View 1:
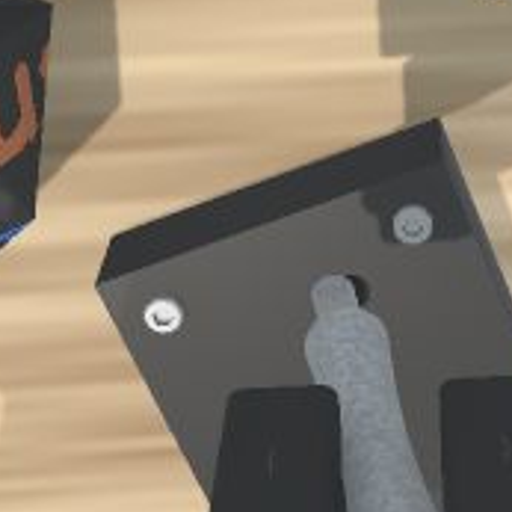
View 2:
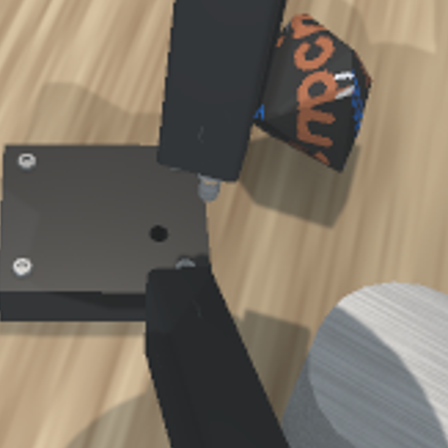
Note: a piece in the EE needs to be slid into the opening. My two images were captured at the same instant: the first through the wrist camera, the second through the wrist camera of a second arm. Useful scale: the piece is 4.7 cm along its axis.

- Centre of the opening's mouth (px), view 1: (350, 292)
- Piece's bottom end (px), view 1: (333, 292)
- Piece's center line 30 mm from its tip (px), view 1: (375, 456)
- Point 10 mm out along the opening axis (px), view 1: (348, 336)
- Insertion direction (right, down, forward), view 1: [-0.06, -0.42, 0.91]
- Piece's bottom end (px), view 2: (208, 193)
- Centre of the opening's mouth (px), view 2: (158, 233)
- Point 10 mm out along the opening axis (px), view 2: (162, 207)
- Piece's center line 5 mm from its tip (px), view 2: (210, 181)
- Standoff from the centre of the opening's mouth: 18 mm
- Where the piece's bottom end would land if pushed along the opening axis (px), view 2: (199, 241)
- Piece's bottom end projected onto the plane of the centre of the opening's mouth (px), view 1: (337, 217)

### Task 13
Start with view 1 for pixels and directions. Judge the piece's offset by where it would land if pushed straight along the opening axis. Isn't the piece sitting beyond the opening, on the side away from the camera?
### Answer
No

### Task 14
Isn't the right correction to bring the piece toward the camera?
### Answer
No

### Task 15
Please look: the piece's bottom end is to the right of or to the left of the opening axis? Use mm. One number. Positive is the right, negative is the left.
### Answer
-2

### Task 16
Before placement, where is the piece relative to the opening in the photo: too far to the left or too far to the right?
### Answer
It's too far to the left.

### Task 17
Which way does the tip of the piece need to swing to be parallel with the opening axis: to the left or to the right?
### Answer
Right

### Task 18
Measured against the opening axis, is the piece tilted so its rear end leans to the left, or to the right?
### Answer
Right

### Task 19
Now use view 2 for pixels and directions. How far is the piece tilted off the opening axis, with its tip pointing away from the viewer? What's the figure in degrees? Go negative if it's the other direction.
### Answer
8

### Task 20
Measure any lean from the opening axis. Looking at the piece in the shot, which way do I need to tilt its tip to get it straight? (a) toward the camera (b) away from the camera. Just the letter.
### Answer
a
